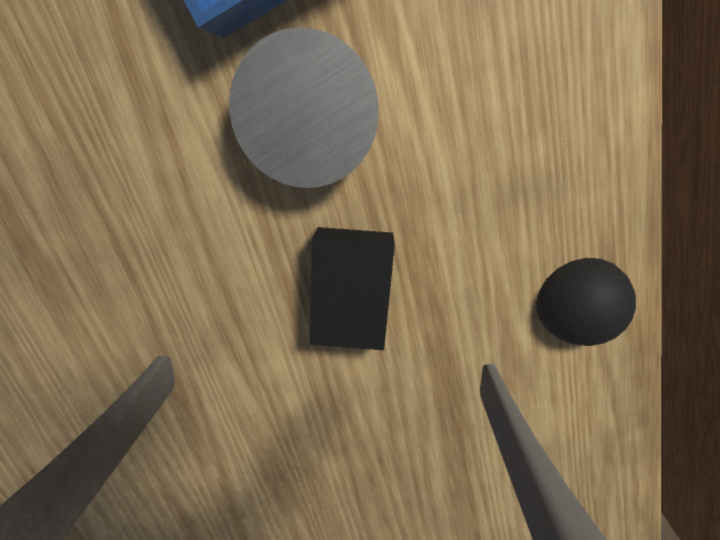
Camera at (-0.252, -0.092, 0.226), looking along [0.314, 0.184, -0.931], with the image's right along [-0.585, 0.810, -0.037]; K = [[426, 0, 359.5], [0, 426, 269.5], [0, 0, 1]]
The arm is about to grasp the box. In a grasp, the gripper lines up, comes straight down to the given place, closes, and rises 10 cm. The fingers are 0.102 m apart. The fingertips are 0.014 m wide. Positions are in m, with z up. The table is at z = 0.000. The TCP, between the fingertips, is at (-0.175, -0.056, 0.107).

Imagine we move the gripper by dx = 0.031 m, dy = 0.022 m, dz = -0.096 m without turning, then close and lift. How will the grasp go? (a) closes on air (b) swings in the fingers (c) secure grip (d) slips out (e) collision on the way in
c

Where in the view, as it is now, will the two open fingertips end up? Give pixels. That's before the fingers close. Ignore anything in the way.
(257, 329) and (435, 333)

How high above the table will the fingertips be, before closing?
0.012 m
